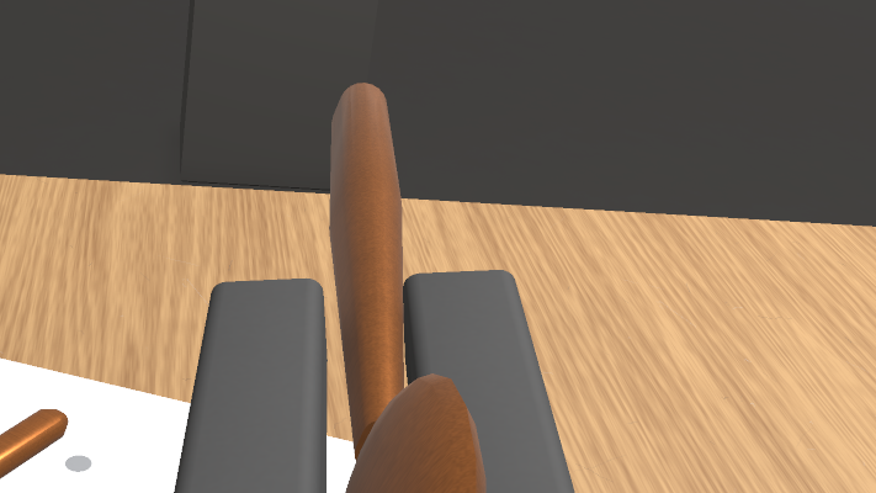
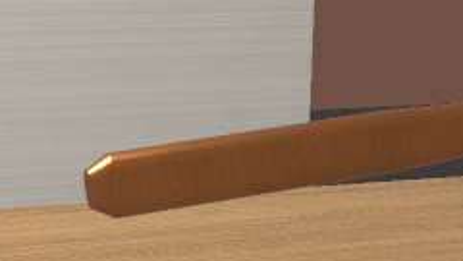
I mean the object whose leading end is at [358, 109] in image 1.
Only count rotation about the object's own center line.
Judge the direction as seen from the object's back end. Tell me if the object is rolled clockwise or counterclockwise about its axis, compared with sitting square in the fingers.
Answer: Clockwise
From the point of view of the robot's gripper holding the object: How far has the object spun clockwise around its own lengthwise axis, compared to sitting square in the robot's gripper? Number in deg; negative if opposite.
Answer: +25
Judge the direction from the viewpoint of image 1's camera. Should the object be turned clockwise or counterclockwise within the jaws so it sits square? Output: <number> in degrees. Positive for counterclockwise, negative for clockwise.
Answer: +25
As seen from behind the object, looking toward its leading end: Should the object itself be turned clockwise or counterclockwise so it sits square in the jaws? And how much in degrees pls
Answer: Counterclockwise, 25 degrees
